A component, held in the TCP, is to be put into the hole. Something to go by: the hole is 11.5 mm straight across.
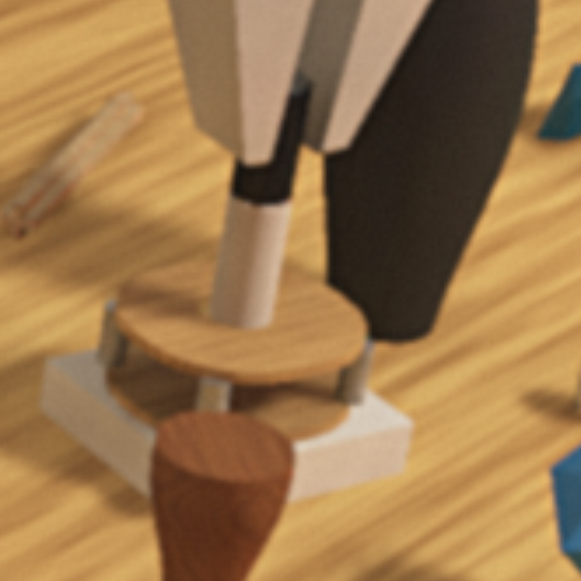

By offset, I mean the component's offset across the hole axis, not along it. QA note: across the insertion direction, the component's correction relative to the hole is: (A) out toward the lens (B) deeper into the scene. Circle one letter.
B
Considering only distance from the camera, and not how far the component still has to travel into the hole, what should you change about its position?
Move it farther from the camera
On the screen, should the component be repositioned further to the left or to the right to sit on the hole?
It should be repositioned further to the left.
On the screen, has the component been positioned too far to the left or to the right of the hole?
It has been positioned too far to the right.
